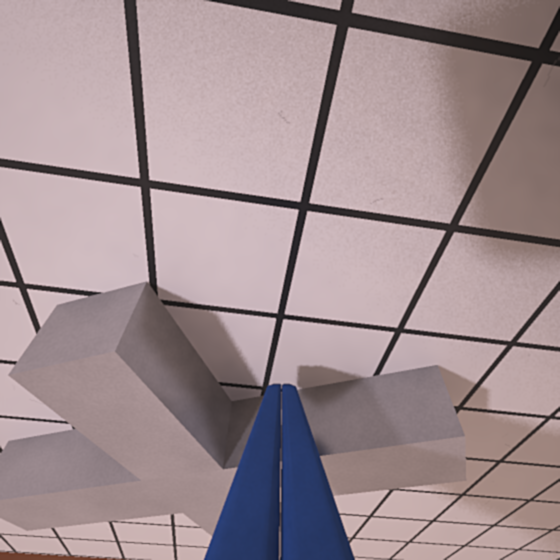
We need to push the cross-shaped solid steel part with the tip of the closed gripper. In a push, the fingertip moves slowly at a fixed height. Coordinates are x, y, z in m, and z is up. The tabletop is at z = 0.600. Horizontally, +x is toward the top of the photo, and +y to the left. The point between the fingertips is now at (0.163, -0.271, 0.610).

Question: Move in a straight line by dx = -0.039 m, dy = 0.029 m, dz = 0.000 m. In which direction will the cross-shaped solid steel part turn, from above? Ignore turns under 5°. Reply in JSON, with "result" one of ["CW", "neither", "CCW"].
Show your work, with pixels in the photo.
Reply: The push goes from (281, 392) to (200, 455).
In the photo, it goes mostly left.
The center of mass is at (206, 458). Projected to the push's height, it's at (207, 454).
The push's line passes through the center of mass.
Pushing left, through the center of mass, slides it with almost no turn.
Answer: {"result": "neither"}
